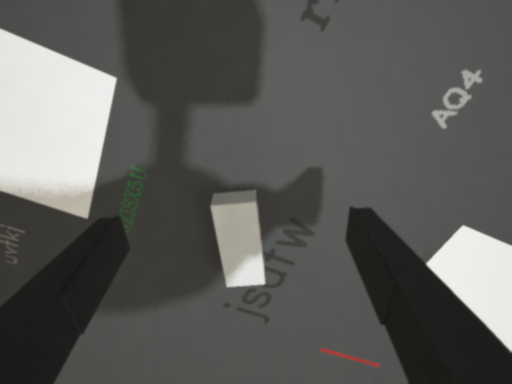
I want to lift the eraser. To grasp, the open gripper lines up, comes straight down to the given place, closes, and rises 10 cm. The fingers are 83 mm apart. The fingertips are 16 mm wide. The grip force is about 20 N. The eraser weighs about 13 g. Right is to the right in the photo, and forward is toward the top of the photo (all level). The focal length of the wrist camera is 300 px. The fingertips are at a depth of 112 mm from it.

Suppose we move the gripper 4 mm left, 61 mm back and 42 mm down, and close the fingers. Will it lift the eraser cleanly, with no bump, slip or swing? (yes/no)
yes
